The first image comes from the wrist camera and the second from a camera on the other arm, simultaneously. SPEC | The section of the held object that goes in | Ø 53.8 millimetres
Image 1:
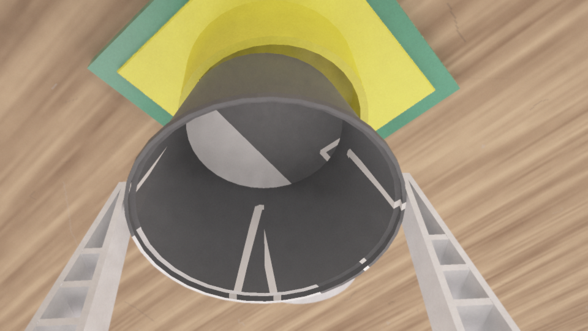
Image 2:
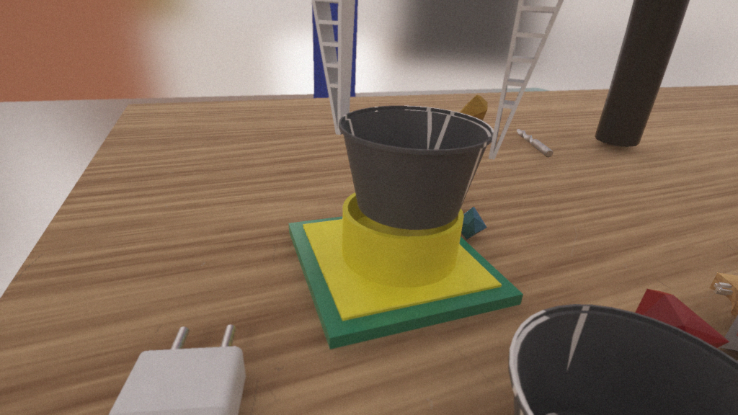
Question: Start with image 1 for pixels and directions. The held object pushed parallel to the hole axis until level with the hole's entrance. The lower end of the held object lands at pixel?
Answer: (264, 119)

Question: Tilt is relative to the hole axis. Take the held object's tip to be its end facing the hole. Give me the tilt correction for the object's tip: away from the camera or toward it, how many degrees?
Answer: Toward the camera, 2°

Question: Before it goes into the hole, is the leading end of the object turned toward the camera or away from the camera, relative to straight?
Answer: away

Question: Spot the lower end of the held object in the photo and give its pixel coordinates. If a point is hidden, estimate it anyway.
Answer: (265, 127)

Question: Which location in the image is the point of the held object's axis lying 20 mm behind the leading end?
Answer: (266, 164)

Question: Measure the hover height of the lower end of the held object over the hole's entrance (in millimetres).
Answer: 5

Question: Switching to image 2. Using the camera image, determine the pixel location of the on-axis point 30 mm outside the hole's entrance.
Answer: (407, 156)

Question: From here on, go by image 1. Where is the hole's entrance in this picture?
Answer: (274, 124)

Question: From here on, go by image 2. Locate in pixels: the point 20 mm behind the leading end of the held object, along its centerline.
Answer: (411, 168)

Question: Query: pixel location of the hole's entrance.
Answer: (402, 208)

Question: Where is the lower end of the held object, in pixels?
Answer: (407, 203)

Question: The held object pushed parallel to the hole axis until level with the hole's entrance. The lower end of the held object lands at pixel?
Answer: (407, 211)

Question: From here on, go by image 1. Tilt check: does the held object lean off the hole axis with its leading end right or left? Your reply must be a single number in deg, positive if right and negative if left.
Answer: 0

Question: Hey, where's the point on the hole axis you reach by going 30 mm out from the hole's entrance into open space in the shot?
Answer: (278, 182)

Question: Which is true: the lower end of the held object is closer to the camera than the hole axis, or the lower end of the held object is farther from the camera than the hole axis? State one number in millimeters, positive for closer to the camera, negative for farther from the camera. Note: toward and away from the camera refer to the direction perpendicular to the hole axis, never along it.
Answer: 2

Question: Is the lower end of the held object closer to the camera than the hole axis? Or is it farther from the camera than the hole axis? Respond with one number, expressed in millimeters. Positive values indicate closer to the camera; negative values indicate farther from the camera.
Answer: 2
